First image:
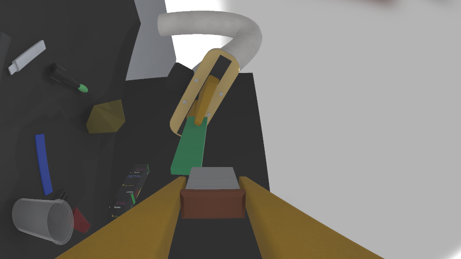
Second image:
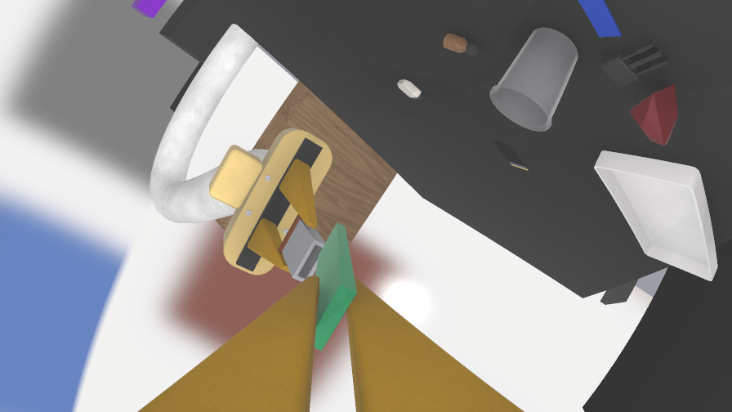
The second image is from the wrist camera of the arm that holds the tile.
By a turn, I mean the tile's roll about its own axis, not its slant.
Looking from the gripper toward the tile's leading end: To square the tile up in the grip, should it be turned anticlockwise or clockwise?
anticlockwise

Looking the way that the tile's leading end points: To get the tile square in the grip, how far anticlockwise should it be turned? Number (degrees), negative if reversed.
28

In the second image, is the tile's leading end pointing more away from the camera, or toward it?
away

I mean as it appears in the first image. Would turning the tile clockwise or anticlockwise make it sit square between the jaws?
clockwise

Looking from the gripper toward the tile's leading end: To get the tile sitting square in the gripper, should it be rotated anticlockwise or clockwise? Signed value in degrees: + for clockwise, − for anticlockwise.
-28
